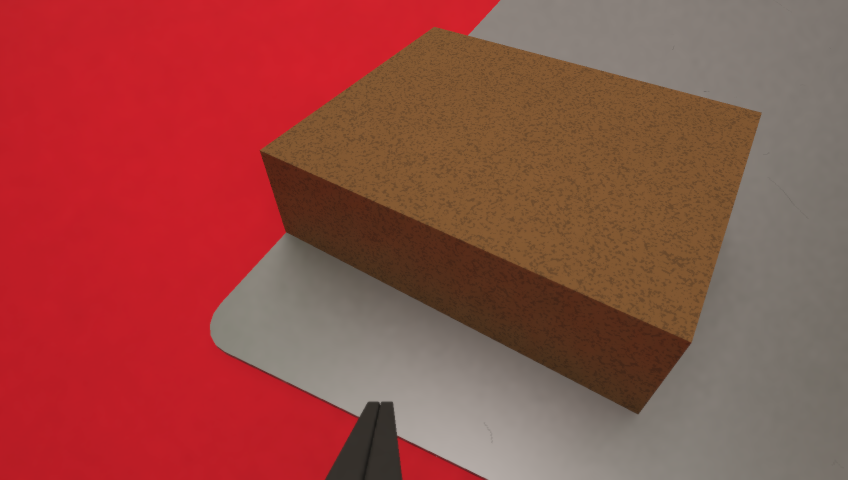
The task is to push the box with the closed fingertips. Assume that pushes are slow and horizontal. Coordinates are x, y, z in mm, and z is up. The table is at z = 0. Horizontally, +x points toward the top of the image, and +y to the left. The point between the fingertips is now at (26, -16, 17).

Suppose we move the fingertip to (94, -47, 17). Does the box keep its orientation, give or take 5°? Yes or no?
Yes

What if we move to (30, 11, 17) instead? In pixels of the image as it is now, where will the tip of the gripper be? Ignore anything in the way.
(261, 417)

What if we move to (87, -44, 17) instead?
(487, 227)

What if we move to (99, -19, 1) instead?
(406, 236)

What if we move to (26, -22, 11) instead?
(411, 444)
